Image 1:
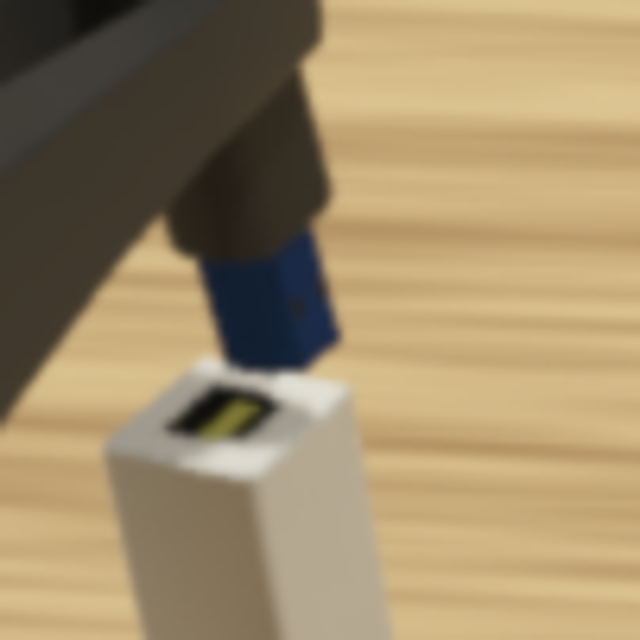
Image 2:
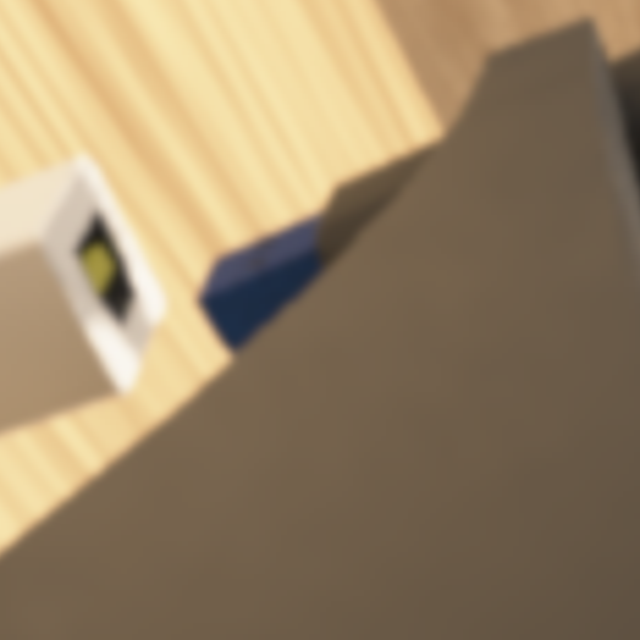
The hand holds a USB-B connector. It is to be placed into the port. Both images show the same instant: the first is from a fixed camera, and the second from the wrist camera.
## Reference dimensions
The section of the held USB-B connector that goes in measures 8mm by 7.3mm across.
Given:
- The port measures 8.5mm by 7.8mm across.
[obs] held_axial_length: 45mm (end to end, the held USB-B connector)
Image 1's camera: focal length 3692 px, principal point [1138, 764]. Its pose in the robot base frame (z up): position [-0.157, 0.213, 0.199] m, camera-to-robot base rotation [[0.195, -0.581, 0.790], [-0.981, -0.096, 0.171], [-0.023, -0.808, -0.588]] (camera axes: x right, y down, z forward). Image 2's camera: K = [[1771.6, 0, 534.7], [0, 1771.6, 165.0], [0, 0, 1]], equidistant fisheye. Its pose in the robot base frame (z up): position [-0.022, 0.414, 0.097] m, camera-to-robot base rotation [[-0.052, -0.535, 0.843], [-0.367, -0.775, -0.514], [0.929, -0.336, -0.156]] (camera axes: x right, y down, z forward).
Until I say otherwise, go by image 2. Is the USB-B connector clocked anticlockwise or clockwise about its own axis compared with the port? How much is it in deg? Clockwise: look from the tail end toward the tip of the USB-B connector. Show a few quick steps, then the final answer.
Across its tip, its midline runs from [201, 279] to [246, 351]
Matched to the port, that would run from [201, 280] to [246, 351]
So it's rolled about 1° clockwise
=> clockwise, 1 degree
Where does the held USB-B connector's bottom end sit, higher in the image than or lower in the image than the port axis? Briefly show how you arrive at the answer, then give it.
Tip at [224, 315], port at [107, 270]
Gap along the axis ≈ 7.2 mm
Pushed straight in, it lands at [148, 342]
Its miss has a component of 82.3 px toward the bottom of the picture
Scale that way ≈ 12.08 px/mm
Offset = 82.3 / 12.08 = 6.8 mm
=> lower
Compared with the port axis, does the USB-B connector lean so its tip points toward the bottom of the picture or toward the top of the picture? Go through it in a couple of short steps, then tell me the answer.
Tip at [224, 315]
30 mm back along its center line: [551, 172]
If it were straight, that would be at [563, 194]
The difference has a component of 25.6 px toward the top of the picture
At about 12.77 px/mm, that's 25.6 / 12.77 = 2.0 mm
Its tail end leans asin(2.0 / 30) = 4° that way, so its tip points toward the bottom of the picture
=> down
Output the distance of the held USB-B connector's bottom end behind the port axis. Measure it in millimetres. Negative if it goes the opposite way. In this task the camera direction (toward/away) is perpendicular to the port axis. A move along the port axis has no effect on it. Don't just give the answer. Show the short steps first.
Image 2: tip at [224, 315], port at [107, 270]
Image 1: tip at [288, 353], port at [226, 414]
Let g be the gap along the axis, d the offset away from image 2's camera, and s the offset downward in image 2
s ≈ 6.8 mm
In image 2 it looks 7.7 mm out along the axis: 0.92 g + 0.39 d - 0.01 s = 7.7
In image 1 it looks 6.0 mm across the axis (right is positive): 0.86 d + 0.51 s = 6.0
Solving: g = 7.2 mm, d = 2.9 mm
=> +2.9
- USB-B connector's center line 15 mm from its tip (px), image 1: [245, 192]
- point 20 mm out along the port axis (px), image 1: [185, 204]
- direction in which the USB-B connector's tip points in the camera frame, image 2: [-0.90, 0.40, 0.20]
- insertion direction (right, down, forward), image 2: [-0.93, 0.34, 0.16]
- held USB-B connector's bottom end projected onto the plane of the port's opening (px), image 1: [302, 427]
